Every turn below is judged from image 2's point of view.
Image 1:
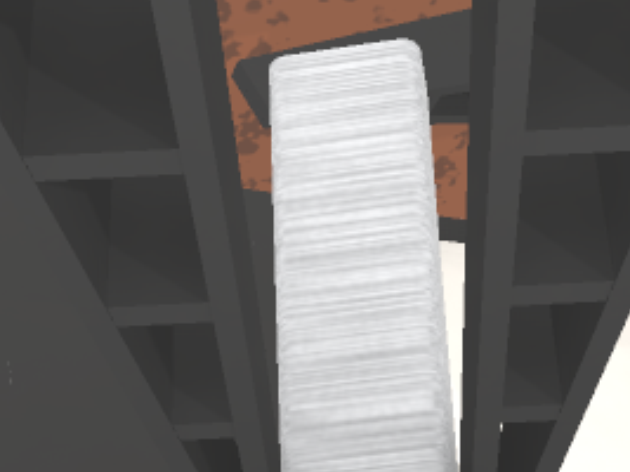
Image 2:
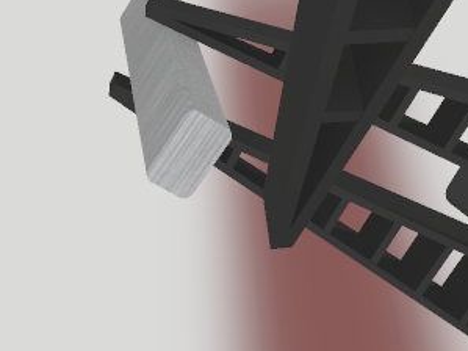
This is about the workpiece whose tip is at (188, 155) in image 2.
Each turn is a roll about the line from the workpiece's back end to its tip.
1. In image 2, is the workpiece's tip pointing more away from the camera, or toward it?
Toward
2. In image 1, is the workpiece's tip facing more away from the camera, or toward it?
Away
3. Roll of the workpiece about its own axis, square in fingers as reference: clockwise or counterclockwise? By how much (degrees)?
Clockwise, 7 degrees
